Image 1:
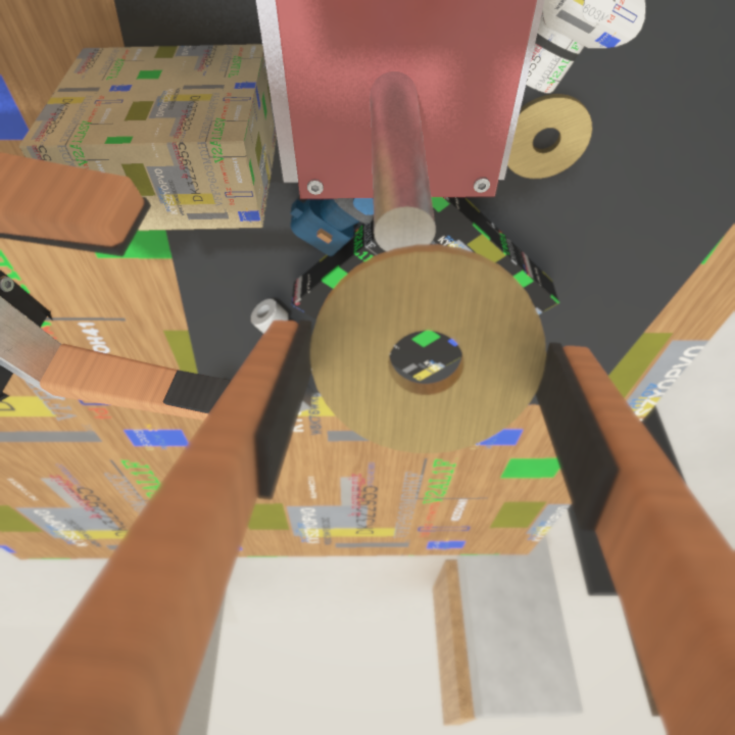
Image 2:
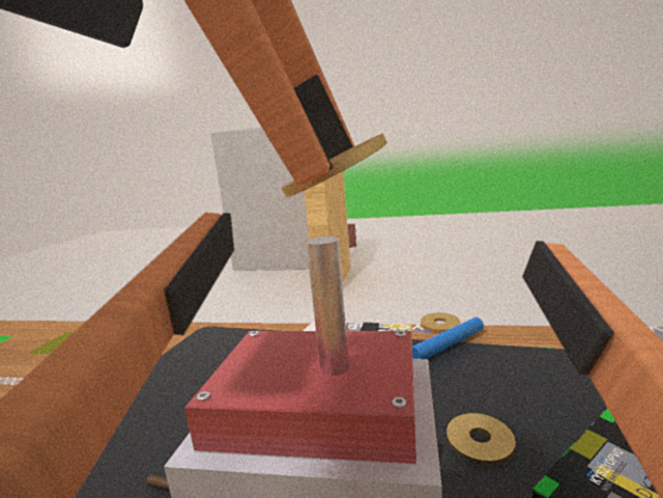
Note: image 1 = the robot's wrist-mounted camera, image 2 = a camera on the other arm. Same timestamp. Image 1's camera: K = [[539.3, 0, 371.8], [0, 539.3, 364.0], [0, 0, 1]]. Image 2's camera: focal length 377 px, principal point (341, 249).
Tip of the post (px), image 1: (404, 232)
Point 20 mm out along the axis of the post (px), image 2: (317, 191)
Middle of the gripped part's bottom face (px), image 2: (336, 170)
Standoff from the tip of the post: 27 mm
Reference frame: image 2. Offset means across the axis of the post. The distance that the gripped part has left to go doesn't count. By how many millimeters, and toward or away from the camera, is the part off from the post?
1 mm away from the camera.
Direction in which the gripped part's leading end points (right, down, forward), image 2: [0.46, 0.85, 0.25]
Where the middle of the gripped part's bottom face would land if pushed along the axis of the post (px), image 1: (416, 258)
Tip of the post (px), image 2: (322, 240)
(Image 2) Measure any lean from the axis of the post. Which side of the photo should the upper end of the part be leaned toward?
The right.
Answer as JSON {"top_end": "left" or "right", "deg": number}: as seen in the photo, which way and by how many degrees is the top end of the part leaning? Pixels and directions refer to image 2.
{"top_end": "left", "deg": 23}
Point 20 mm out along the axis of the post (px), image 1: (410, 299)
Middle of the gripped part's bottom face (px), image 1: (425, 353)
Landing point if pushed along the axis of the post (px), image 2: (341, 237)
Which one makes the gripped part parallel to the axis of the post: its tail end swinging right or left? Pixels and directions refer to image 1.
Right
